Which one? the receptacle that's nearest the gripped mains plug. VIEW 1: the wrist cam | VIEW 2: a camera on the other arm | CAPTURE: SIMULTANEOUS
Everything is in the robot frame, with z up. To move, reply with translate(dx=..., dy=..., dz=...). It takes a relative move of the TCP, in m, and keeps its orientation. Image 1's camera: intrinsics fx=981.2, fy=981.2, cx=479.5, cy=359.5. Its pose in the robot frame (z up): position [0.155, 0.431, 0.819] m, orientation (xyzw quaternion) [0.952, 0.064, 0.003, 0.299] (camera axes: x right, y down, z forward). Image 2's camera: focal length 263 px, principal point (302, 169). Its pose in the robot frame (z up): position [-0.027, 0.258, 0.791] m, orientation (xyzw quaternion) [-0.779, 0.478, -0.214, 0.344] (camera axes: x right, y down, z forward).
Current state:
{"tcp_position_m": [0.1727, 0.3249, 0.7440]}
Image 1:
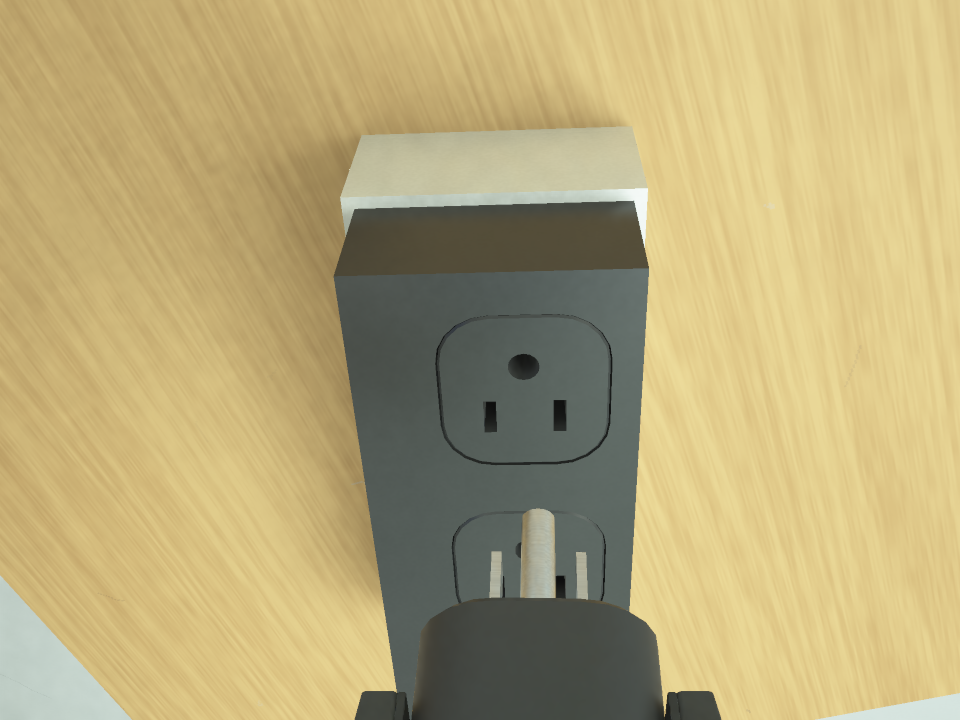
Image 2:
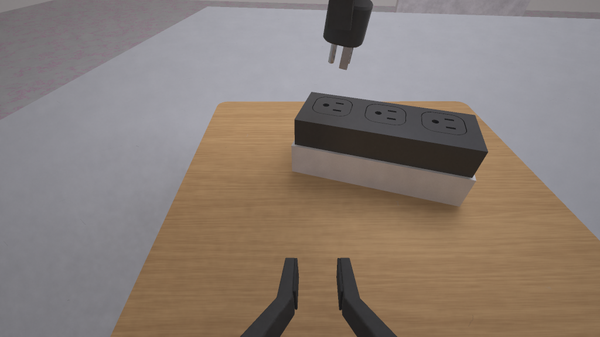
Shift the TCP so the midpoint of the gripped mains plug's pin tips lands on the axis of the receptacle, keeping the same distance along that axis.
translate(dx=-0.0021, dy=0.0006, dz=0.0000)
